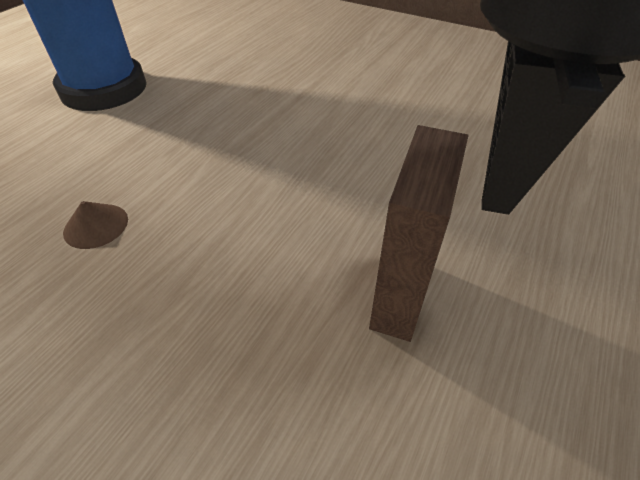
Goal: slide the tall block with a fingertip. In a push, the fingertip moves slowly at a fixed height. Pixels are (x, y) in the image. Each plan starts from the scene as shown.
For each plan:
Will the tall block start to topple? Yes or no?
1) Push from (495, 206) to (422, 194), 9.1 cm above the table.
Yes
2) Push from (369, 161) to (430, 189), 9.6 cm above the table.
Yes
